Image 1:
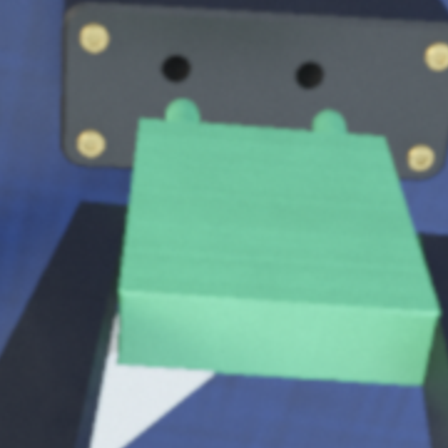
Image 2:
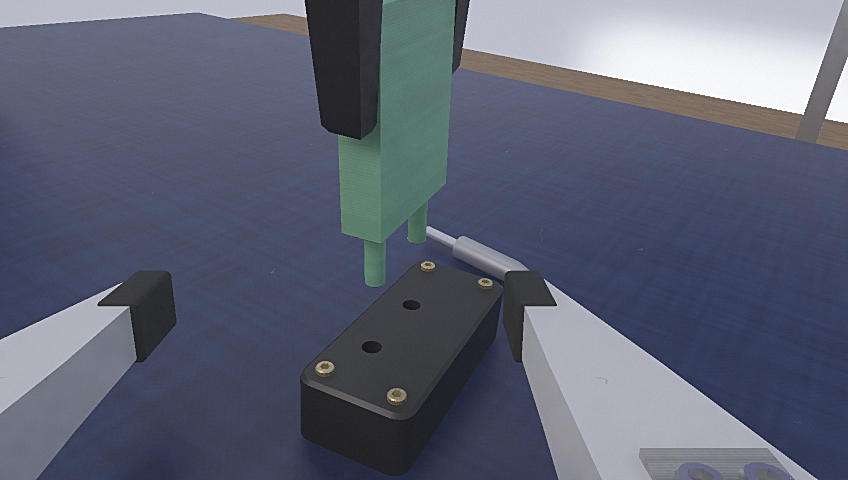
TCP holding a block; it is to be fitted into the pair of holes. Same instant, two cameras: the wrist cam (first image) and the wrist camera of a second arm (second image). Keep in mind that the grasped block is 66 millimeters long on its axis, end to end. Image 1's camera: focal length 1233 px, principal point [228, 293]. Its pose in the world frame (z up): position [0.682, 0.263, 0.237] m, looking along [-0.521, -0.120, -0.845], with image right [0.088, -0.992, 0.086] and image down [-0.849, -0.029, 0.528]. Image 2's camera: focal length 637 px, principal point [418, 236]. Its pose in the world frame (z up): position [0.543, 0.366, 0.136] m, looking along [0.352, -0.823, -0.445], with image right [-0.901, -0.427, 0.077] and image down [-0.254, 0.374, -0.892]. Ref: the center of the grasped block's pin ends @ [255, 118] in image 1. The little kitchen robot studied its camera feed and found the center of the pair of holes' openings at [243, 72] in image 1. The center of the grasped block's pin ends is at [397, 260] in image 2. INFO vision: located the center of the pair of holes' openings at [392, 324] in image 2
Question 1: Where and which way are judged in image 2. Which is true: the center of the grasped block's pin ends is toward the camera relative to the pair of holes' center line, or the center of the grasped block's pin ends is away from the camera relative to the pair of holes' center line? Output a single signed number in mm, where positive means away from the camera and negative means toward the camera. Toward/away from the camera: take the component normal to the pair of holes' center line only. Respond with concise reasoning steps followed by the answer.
Image 2: leading end at [397, 260], pair of holes at [392, 324]
Image 1: leading end at [255, 118], pair of holes at [243, 72]
Let g be the gap along the axis, d the offset away from image 2's camera, and s the offset to the right in image 2
s ≈ 0.0 mm
In image 2 it looks 16.4 mm out along the axis: 0.82 g + 0.57 d = 16.4
In image 1 it looks 0.1 mm across the axis (right is positive): 0.99 d + 0.11 s = 0.1
Solving: g = 19.9 mm, d = 0.1 mm
Final answer: 0.1
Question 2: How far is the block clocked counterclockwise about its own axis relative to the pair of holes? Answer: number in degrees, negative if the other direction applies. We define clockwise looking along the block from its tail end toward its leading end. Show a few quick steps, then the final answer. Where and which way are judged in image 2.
Across its leading end, its midline runs from [388, 258] to [405, 263]
Matched to the pair of holes, that would run from [388, 258] to [405, 263]
So it's rolled about 0°
Final answer: 0
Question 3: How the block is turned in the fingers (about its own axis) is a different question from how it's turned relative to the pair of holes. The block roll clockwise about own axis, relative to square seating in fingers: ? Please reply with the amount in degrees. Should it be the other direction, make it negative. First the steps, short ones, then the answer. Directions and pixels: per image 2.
Across its leading end, its midline runs from [388, 258] to [405, 263]
Square in the fingers, that would run from [388, 258] to [405, 263]
So it's rolled about 0°
Final answer: 0
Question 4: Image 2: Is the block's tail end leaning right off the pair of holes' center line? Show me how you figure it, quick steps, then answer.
Leading end at [397, 260]
50 mm back along its center line: [399, 66]
If it were straight, that would be at [411, 63]
The difference has a component of 11.3 px left
At about 4.54 px/mm, that's 11.3 / 4.54 = 2.5 mm
Its tail end leans asin(2.5 / 50) = 3° that way, so its leading end points right
Final answer: no
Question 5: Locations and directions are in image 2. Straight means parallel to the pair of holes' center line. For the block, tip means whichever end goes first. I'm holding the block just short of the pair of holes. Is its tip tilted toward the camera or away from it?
Away from the camera.
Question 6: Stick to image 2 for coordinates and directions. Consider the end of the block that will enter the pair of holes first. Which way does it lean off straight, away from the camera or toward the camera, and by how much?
Away from the camera, 3°
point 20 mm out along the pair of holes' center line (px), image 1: [255, 119]
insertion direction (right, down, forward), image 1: [-0.09, -0.53, 0.85]
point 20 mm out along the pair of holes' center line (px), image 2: [397, 260]
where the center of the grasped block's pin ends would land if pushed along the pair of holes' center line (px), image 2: [392, 324]
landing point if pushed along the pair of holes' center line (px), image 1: [243, 71]
